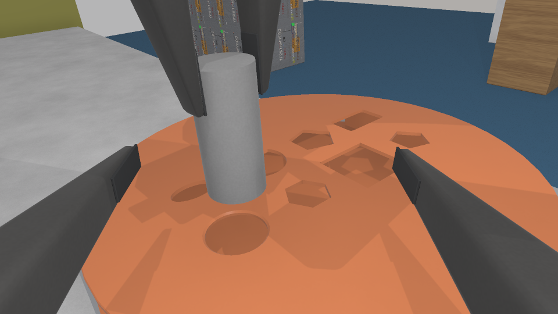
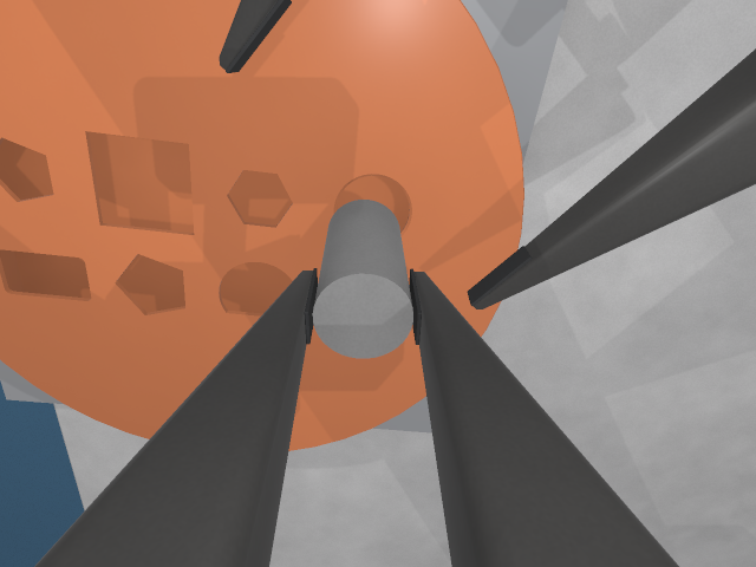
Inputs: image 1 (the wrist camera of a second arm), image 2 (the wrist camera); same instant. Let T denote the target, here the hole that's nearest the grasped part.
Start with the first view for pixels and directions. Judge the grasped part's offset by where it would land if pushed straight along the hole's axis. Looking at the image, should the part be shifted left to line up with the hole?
Yes
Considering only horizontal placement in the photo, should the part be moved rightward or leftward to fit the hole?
It should be moved leftward.
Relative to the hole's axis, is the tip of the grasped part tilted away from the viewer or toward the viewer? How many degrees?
0 degrees
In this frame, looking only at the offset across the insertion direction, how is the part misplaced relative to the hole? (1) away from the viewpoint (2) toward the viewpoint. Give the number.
1
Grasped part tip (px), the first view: (237, 186)
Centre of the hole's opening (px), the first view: (236, 230)
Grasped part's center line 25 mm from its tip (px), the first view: (229, 131)
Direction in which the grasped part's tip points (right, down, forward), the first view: [0.06, 0.87, 0.49]
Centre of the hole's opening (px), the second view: (373, 212)
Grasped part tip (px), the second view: (364, 234)
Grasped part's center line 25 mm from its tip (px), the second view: (363, 268)
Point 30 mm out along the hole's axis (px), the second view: (374, 245)
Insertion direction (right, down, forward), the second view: [-0.02, -0.48, 0.88]
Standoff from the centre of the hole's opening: 21.8 mm
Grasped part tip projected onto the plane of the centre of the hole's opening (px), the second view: (364, 211)
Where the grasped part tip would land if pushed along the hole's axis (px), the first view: (242, 227)
